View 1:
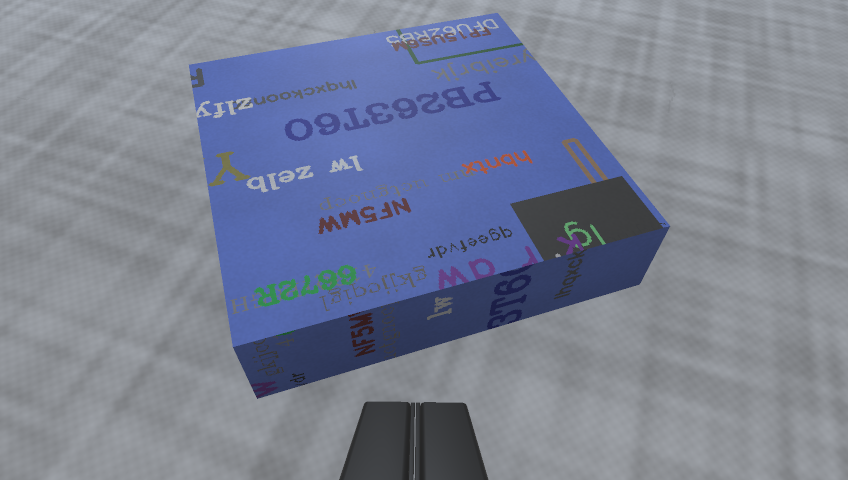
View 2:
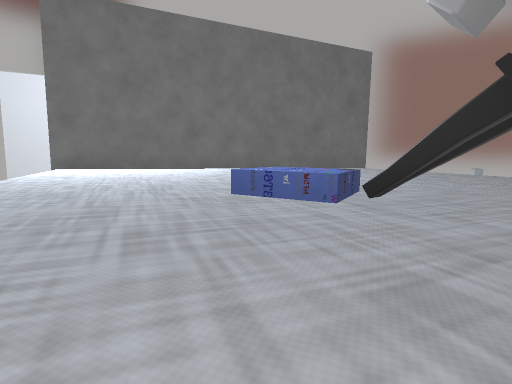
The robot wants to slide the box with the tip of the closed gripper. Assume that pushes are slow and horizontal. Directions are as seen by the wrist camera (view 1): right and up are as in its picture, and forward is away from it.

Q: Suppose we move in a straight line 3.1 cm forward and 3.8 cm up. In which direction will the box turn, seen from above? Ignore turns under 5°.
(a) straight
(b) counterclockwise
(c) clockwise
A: a

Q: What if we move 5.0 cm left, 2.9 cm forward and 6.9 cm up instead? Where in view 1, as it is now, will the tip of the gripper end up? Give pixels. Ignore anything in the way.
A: [215, 113]
